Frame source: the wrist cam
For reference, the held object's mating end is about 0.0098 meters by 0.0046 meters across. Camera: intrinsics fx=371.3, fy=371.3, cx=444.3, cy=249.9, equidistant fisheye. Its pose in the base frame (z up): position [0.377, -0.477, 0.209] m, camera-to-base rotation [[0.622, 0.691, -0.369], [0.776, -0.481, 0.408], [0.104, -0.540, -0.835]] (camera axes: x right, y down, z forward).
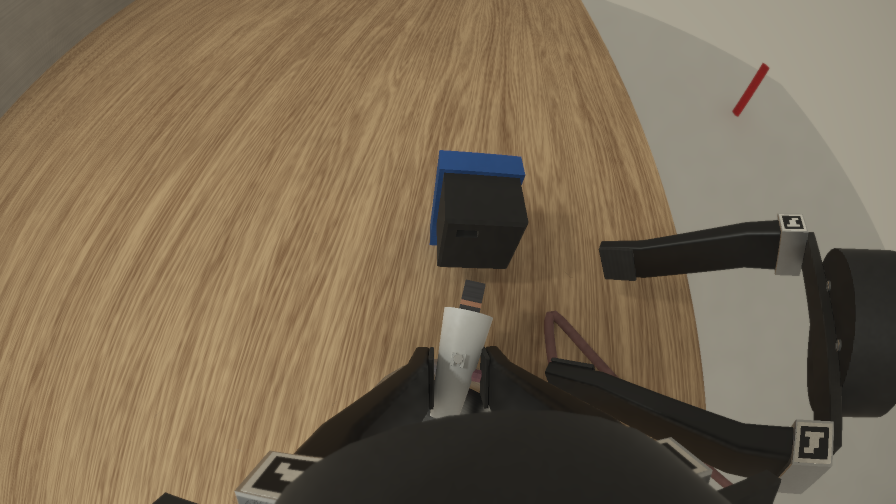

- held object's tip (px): (475, 282)
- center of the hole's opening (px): (467, 233)
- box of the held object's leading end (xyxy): [465, 279, 485, 285]
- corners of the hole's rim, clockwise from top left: (457, 229), (479, 230), (477, 237), (455, 236)
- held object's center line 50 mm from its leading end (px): (451, 384)
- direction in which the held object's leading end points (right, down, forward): [0.23, -0.93, 0.28]
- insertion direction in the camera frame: [-0.02, -0.84, 0.54]

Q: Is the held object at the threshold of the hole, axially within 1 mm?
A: no
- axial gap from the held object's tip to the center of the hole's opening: 24 mm

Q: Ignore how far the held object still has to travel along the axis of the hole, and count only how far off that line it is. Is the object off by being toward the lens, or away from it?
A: Away from the lens, 7 mm.

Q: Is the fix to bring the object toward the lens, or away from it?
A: Toward the lens, 7 mm.

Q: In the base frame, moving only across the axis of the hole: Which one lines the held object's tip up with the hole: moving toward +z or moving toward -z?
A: +z

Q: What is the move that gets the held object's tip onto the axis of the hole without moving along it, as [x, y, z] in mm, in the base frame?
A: [-2.3, -2.9, 6.7]

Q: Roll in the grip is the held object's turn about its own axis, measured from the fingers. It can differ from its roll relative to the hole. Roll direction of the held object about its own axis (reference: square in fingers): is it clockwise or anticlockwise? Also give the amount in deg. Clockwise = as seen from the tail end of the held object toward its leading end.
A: anticlockwise, 2°

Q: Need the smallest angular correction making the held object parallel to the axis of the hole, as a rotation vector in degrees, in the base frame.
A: [-10, -14, 13]

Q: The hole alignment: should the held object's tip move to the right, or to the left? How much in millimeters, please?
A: left, 2 mm

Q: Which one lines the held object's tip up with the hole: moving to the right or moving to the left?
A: left

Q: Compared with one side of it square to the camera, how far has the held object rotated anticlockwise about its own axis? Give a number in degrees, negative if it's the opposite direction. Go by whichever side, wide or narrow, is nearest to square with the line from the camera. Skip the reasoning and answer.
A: 0

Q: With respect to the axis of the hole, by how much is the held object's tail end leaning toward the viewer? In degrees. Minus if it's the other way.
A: -15

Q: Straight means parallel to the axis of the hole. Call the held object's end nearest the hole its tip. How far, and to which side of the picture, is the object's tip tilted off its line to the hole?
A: 16° to the right

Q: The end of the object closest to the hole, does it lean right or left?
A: It leans right.

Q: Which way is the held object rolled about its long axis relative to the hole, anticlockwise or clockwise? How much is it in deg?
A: anticlockwise, 6°
